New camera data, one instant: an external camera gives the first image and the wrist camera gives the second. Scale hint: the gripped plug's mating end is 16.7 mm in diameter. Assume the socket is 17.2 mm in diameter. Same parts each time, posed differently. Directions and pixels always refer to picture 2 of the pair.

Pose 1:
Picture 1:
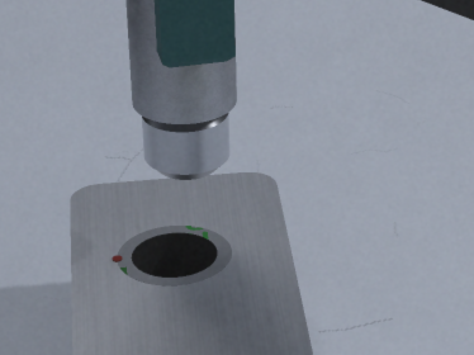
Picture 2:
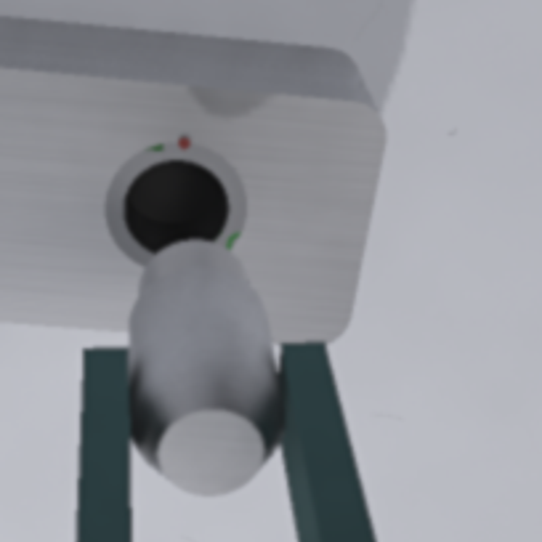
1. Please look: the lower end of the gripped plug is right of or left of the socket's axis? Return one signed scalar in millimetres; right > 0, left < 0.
1.6
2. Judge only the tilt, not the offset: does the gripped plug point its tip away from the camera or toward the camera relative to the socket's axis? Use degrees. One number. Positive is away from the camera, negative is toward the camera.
-1
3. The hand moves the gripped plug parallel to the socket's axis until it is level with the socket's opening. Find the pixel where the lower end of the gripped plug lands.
(188, 232)

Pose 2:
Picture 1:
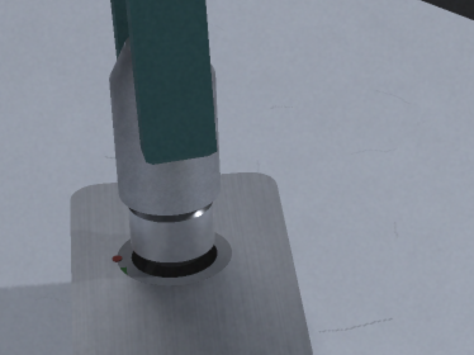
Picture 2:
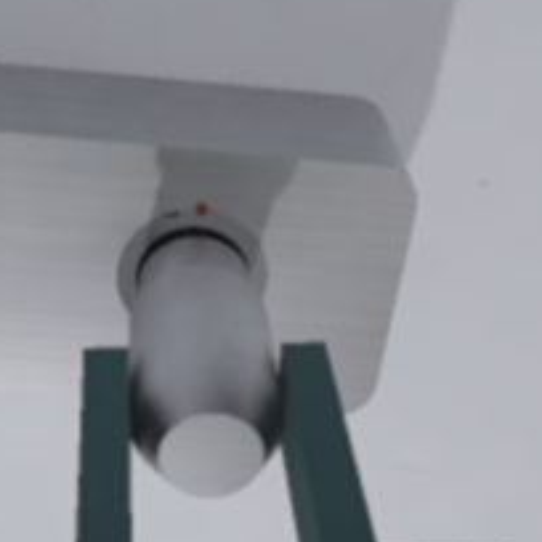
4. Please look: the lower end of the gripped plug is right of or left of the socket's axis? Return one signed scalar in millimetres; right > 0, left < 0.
0.1
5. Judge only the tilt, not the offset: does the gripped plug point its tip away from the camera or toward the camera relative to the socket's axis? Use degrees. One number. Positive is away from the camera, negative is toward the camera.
0
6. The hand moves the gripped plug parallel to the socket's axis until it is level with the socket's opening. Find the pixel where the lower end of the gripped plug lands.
(193, 276)
